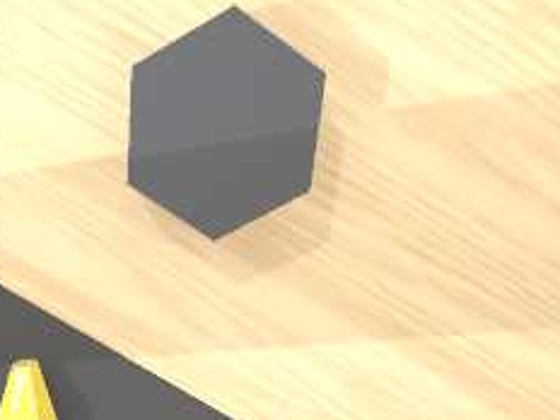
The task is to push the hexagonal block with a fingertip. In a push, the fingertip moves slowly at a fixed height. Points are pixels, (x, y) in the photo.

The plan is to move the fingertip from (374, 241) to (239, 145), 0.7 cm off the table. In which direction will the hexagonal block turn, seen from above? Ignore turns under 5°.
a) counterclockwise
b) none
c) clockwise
b
